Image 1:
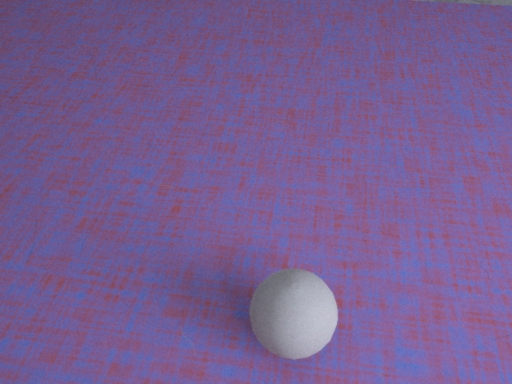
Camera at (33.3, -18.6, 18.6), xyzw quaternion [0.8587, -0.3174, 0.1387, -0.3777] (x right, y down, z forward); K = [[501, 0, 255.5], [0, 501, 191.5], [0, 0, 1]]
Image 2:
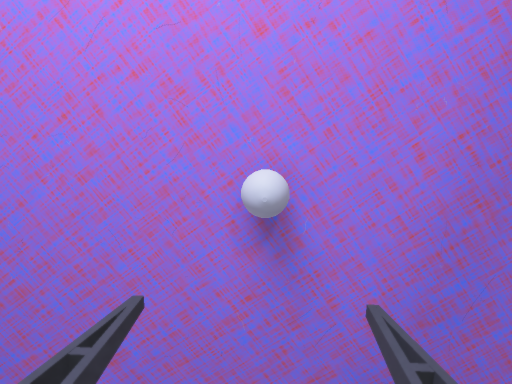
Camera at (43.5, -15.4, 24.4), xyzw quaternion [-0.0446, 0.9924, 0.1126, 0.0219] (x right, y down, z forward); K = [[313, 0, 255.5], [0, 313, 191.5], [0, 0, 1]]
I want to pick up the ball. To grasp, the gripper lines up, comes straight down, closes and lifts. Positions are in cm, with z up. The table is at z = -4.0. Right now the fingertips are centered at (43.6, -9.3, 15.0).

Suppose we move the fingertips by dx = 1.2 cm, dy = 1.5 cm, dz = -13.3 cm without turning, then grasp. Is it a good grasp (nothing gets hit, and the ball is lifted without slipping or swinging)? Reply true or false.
false

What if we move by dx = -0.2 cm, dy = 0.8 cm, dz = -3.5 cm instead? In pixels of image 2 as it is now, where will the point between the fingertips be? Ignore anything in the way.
(260, 277)

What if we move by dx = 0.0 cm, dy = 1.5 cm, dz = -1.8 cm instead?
(252, 313)
